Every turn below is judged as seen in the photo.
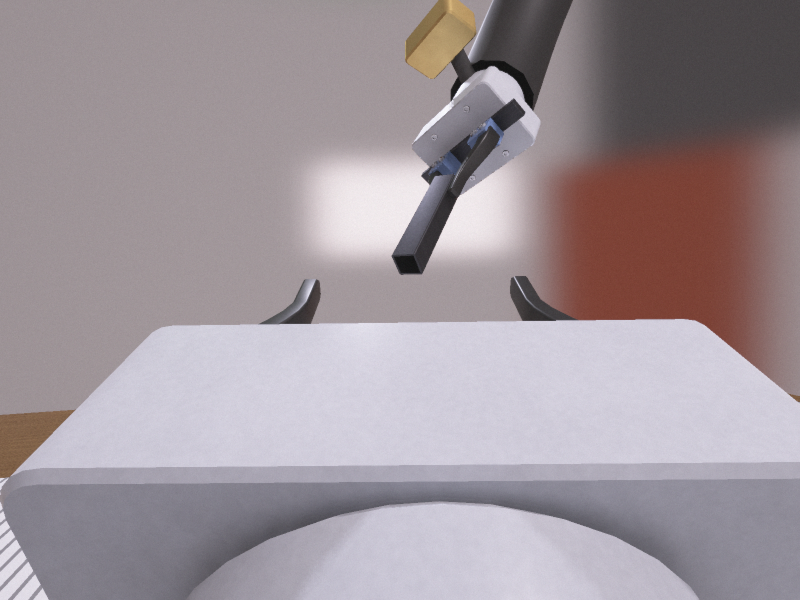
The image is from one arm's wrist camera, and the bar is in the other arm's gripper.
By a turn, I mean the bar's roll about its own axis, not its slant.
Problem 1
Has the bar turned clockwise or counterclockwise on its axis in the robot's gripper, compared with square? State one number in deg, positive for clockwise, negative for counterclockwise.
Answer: 29
